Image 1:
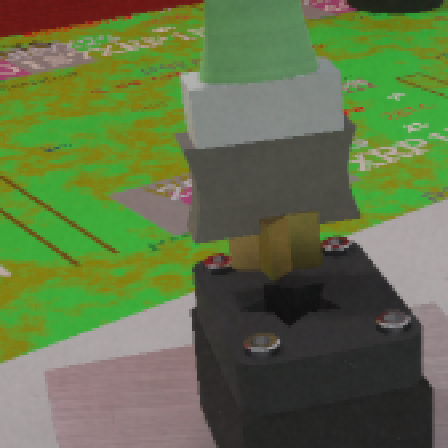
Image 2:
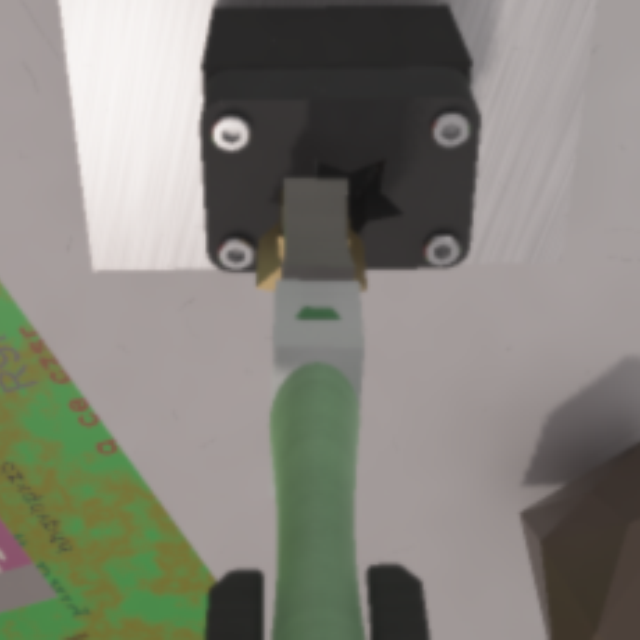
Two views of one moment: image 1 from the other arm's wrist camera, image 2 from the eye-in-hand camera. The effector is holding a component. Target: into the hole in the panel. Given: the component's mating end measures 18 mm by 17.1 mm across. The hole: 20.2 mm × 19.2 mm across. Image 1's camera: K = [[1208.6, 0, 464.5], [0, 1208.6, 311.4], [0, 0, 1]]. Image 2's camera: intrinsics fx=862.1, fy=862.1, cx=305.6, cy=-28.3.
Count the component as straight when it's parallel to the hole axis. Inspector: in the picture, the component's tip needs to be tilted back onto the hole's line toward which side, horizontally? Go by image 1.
Left
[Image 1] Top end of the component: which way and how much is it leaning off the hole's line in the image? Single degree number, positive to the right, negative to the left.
-1.8°
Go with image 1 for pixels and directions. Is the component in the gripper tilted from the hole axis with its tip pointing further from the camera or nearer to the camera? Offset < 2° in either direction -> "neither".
neither
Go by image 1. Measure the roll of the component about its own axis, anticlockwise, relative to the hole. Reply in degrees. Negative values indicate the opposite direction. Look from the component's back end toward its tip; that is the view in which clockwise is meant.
-2.1
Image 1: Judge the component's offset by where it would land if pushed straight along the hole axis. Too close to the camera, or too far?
Too far.
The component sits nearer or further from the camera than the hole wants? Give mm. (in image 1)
Further, 6 mm.
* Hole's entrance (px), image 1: [292, 301]
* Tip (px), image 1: [278, 262]
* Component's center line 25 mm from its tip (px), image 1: [266, 143]
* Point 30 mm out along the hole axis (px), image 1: [283, 158]
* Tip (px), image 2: [311, 224]
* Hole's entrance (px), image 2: [348, 200]
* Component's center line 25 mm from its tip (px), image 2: [313, 341]
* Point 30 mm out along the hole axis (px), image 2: [362, 329]
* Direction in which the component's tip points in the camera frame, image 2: [0.00, -0.41, 0.91]
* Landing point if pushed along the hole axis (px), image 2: [310, 203]
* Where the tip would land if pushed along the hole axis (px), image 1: [280, 288]
